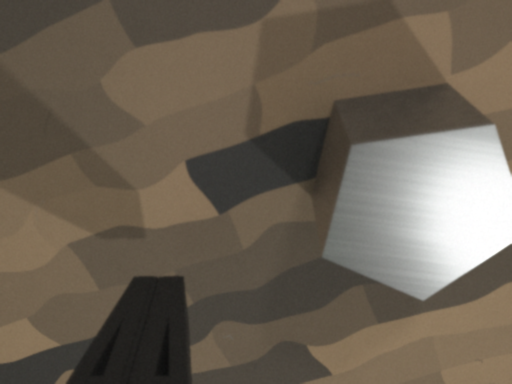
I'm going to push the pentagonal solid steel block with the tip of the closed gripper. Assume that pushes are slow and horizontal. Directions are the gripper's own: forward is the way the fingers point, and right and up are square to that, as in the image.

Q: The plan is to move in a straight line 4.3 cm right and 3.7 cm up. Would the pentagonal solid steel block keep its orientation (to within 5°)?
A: No
